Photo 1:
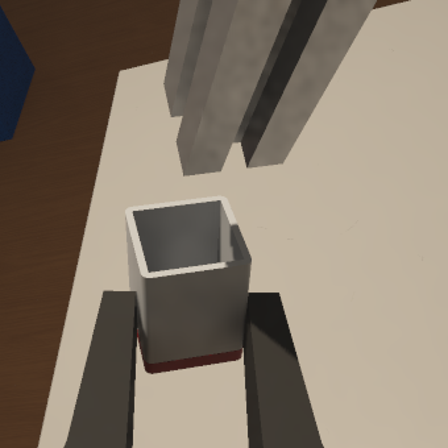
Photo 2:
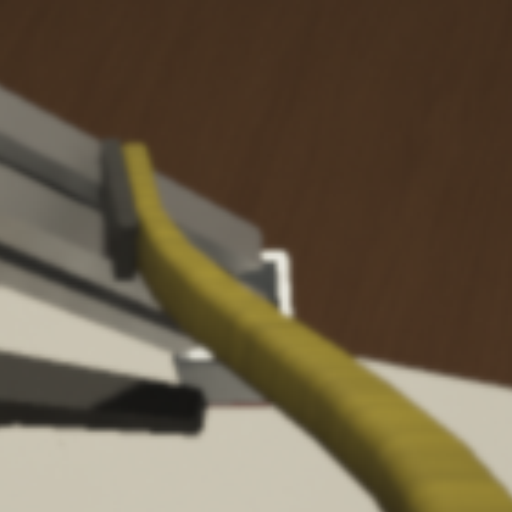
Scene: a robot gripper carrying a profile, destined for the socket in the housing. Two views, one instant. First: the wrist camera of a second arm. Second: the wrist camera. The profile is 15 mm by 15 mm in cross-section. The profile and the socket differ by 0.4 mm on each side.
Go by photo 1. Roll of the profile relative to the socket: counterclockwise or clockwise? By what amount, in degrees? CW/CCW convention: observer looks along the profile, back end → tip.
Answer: counterclockwise, 1.4°
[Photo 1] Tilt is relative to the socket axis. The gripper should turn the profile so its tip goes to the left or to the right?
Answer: So the tip goes to the right.
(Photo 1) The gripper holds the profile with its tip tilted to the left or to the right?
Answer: The tip is tilted to the left.
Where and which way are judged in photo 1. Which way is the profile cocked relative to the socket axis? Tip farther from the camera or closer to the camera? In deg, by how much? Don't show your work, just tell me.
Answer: farther, 27.7°
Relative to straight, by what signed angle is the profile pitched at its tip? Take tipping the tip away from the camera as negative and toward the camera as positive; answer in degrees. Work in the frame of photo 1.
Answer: -27.7°
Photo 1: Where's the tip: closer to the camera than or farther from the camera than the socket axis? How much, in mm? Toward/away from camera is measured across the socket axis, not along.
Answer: farther, 0.7 mm
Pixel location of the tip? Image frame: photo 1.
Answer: [223, 123]
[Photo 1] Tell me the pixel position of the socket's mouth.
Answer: [186, 234]
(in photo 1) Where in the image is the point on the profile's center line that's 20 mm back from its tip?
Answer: [253, 40]
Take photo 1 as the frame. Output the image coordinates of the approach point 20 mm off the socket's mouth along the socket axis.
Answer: [188, 130]
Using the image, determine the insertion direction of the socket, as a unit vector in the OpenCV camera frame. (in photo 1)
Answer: [-0.01, 0.69, 0.73]
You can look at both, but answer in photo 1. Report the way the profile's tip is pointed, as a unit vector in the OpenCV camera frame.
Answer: [-0.14, 0.26, 0.96]
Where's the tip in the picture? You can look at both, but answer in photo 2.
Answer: [217, 293]
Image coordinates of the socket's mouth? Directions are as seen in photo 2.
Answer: [229, 308]
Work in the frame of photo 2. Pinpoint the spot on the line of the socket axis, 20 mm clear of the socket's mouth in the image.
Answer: [220, 261]
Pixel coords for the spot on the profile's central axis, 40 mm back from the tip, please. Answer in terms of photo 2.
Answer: [34, 207]
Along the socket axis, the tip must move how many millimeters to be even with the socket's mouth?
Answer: 20.9 mm
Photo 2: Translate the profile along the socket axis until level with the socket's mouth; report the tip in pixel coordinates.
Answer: [226, 340]
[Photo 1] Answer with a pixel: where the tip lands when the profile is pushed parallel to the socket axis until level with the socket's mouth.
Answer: [217, 232]
